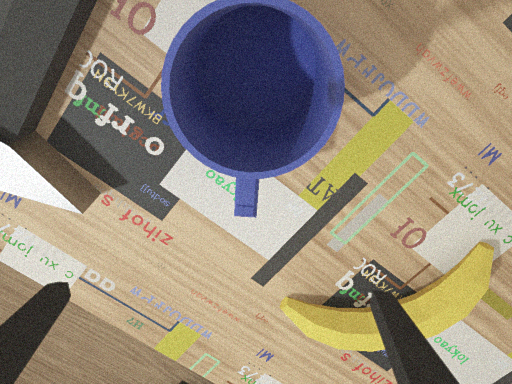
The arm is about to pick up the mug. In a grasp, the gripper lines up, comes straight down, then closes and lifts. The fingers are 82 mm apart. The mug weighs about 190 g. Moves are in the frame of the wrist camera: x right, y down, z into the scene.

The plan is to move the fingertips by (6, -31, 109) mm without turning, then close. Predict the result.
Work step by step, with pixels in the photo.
Open fingertips: (173, 182) and (323, 186)
Their height above the table: 50 mm
Way in: clear.
The fingers overlap it by 16 mm from their tips.
Width at the pads: 11 mm
Once gripped, the pads press on it head-on.
Weight: about 190 g
Center of mass: (254, 89), 48 mm horizontally from the middle of where it's gripped
The pads can hold that.
Answer: It's held firmly, and lifts cleanly.

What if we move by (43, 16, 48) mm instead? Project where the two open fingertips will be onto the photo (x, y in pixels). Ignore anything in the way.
(236, 298) and (444, 304)
